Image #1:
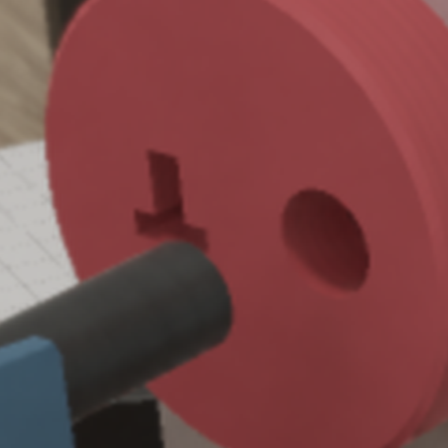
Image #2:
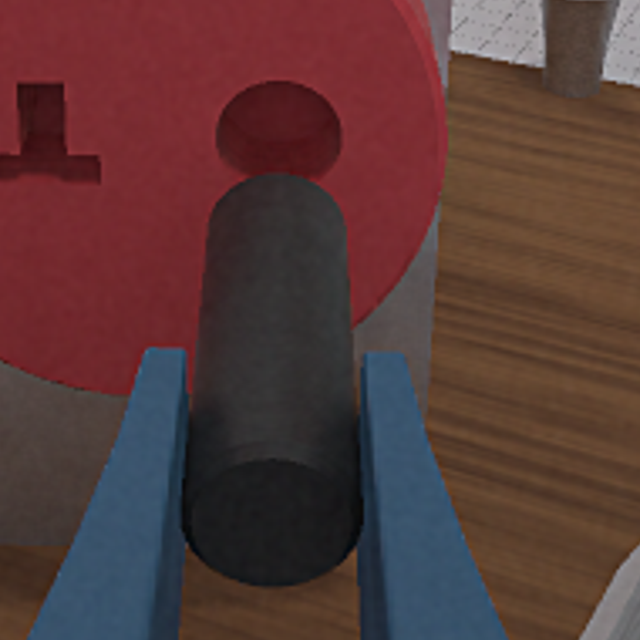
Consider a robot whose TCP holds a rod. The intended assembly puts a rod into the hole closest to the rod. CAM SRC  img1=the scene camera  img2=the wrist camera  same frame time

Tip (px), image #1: [194, 292]
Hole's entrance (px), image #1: [324, 244]
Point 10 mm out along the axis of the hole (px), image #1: [272, 271]
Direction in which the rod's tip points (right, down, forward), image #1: [0.56, -0.46, 0.69]
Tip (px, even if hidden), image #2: [276, 230]
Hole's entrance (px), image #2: [278, 138]
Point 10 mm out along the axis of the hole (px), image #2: [278, 181]
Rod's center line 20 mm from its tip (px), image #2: [274, 351]
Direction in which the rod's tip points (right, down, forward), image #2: [0.01, -0.37, 0.93]
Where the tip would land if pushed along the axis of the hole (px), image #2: [278, 120]
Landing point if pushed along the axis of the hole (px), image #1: [323, 227]
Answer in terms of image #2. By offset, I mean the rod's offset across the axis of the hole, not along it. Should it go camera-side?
No.
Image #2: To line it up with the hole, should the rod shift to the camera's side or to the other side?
the other side
